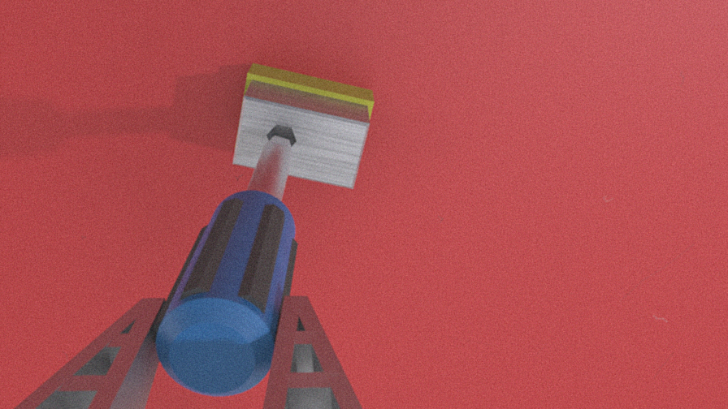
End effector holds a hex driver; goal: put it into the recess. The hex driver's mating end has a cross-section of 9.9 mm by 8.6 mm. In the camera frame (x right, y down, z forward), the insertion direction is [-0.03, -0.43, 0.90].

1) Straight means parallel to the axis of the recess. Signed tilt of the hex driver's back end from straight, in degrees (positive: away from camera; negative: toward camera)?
-3°

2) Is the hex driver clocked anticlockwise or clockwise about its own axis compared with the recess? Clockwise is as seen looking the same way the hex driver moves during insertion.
Clockwise

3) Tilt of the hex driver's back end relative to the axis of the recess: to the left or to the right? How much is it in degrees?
Left, 1 degree

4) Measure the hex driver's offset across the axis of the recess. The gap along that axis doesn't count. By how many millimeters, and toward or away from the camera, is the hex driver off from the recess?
0.9 mm away from the camera.

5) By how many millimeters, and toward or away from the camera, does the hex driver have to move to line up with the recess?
0.9 mm toward the camera.

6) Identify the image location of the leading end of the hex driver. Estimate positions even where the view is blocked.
[278, 149]

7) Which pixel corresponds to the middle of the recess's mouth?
[281, 138]

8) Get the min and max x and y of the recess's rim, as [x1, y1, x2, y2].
[267, 124, 295, 151]

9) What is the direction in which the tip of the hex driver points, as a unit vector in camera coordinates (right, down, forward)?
[-0.02, -0.39, 0.92]

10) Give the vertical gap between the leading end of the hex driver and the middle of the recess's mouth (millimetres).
8.5 mm

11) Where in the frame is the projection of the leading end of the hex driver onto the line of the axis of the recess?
[279, 146]

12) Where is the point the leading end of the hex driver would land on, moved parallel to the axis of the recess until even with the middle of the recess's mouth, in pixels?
[280, 140]

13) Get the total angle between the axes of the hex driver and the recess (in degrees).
3 degrees
